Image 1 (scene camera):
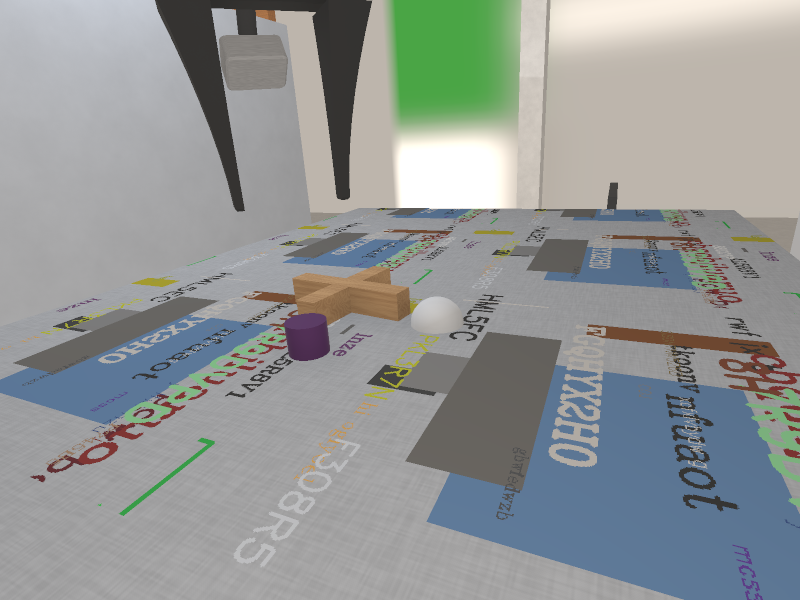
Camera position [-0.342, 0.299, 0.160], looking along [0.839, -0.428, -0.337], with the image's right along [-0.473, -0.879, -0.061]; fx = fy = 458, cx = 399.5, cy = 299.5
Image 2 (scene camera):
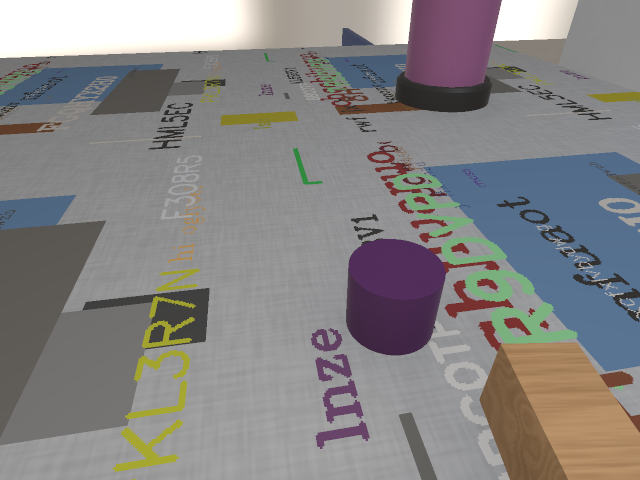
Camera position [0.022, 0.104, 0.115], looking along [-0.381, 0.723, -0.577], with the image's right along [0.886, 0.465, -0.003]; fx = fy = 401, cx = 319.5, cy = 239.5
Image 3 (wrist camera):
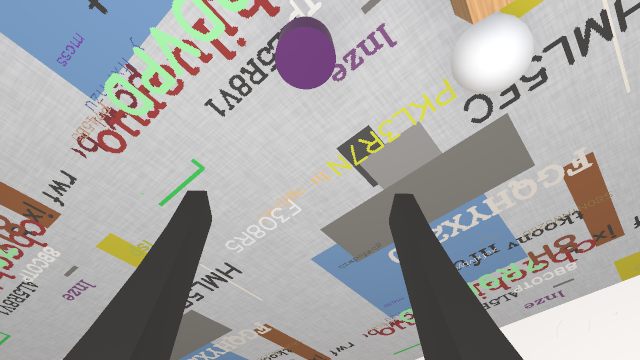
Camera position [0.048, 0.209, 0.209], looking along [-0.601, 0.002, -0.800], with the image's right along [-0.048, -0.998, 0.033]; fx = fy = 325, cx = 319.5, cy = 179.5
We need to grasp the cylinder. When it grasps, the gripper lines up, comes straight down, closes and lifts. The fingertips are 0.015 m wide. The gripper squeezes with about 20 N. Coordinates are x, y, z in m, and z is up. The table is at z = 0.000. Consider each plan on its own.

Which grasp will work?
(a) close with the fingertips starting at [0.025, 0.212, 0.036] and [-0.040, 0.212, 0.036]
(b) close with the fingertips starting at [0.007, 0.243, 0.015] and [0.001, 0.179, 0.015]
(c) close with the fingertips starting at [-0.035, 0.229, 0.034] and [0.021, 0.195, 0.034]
(b)
